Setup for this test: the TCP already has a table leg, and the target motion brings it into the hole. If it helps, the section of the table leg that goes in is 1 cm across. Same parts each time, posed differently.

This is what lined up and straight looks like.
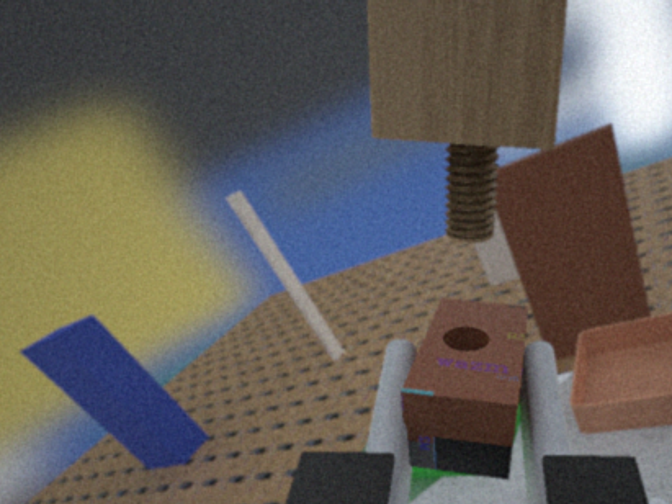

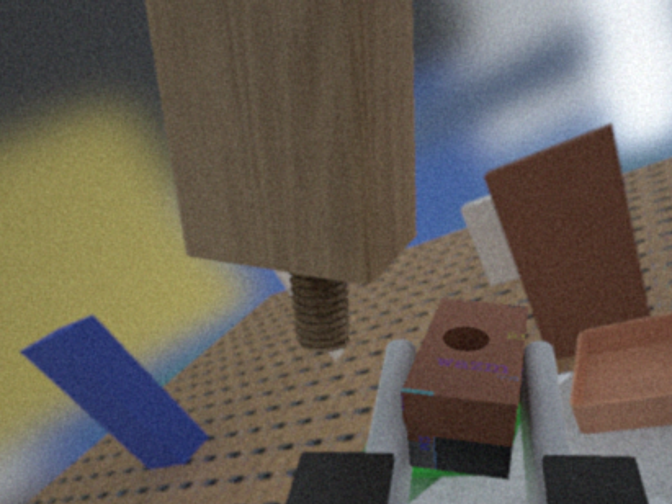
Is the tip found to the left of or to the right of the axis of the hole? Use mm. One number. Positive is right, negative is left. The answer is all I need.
-29.5

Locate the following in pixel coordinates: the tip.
(323, 340)

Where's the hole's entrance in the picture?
(466, 338)

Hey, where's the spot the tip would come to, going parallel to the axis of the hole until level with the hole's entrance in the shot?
(330, 378)

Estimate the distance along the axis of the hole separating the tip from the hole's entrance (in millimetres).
8.8

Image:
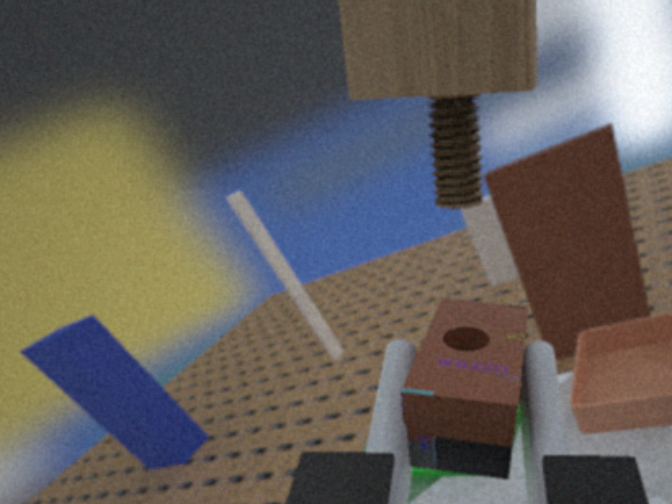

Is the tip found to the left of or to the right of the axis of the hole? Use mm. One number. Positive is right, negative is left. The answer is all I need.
-2.2

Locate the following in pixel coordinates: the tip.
(459, 203)

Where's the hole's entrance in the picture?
(466, 338)

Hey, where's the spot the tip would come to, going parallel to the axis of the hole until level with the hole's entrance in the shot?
(456, 331)

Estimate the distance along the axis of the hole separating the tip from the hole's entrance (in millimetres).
29.2

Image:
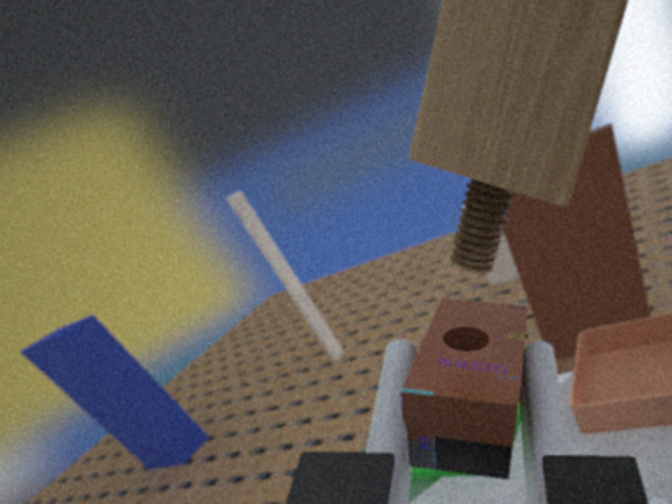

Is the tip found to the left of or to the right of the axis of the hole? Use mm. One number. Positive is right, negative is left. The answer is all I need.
0.4

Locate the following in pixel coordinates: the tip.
(470, 265)

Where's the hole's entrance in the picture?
(466, 338)

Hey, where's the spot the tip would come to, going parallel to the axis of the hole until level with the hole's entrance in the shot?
(468, 331)

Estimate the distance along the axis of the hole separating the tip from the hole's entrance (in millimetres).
16.4

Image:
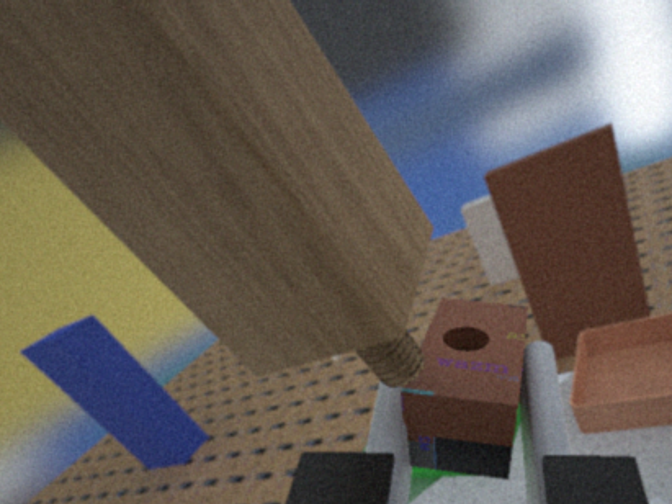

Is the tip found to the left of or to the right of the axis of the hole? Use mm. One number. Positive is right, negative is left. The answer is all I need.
-13.2

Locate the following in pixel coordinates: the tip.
(403, 368)

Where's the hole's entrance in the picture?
(466, 338)

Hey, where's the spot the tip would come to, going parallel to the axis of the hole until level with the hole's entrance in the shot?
(405, 386)

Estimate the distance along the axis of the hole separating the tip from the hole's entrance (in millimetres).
4.3

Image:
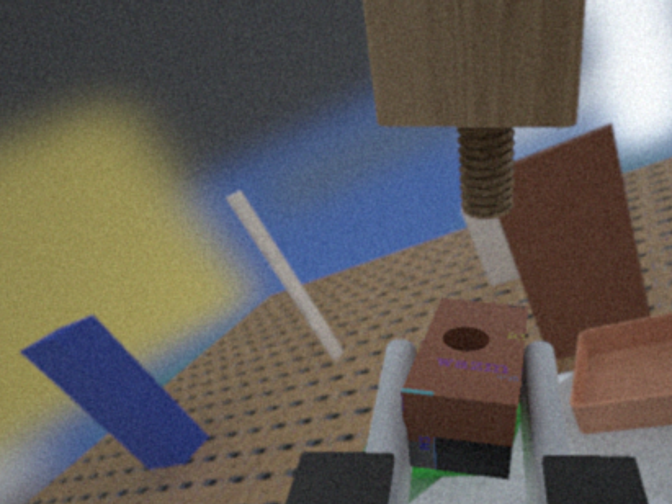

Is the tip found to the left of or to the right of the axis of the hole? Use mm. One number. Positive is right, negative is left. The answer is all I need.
3.1

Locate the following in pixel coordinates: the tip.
(487, 207)

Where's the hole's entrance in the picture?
(466, 338)

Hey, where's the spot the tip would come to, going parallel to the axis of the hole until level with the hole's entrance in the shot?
(479, 342)

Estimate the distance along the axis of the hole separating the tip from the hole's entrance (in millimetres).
29.9

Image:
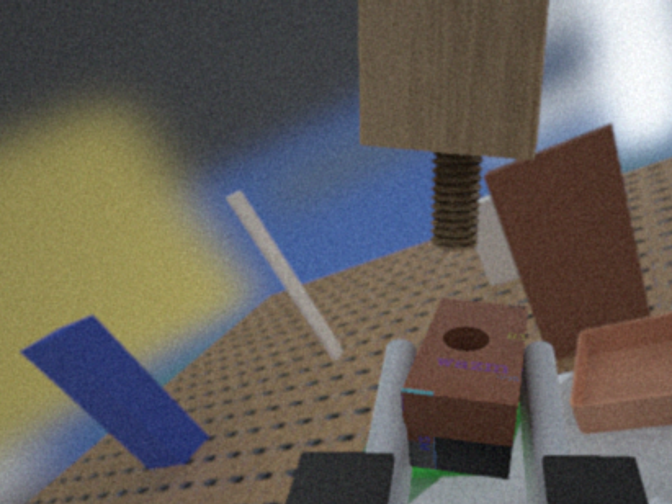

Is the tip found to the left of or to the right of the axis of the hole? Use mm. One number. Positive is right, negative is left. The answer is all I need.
-3.1

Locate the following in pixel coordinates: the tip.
(454, 244)

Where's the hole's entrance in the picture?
(466, 338)

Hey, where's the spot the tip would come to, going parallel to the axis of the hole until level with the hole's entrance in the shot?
(453, 333)

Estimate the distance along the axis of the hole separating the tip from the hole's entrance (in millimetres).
21.4

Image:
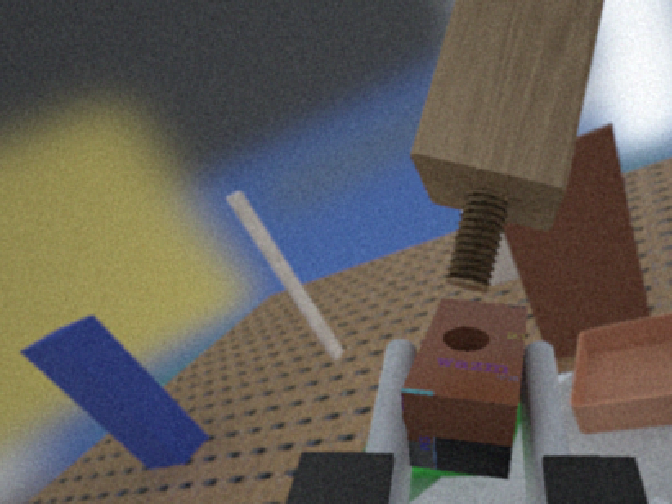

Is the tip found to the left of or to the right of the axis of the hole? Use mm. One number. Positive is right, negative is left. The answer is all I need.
-0.3

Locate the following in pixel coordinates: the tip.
(466, 286)

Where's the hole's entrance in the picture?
(466, 338)

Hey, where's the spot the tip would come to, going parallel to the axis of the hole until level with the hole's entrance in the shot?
(464, 343)

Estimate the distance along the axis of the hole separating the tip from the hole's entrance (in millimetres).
14.0
